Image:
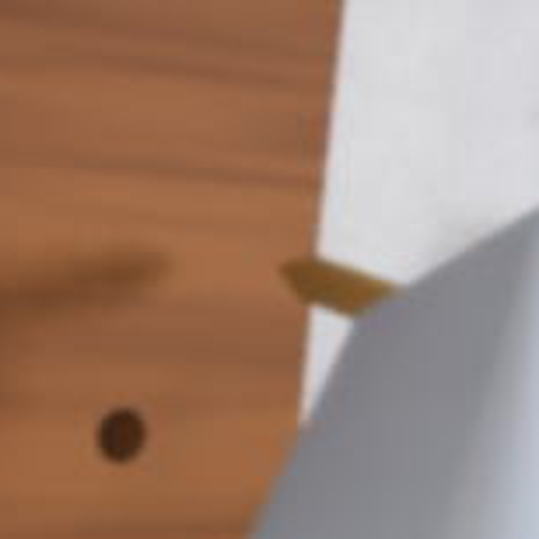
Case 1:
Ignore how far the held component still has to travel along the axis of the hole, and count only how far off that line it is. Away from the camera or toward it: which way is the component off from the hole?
away

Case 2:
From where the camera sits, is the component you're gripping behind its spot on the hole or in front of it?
Behind

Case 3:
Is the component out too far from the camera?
Yes

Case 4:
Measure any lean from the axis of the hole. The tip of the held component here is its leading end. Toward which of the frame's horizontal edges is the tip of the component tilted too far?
Toward the top edge

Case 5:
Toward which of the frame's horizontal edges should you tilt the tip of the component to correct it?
Toward the bottom edge

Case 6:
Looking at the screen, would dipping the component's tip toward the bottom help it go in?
Yes

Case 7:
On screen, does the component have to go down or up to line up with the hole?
Down

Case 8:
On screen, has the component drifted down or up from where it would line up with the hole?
Up

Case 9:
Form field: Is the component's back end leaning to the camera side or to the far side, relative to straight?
The back end leans 4° to the camera side.

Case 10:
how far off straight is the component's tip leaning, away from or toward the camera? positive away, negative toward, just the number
+4°

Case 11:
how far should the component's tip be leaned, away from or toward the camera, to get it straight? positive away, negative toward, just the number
-4°
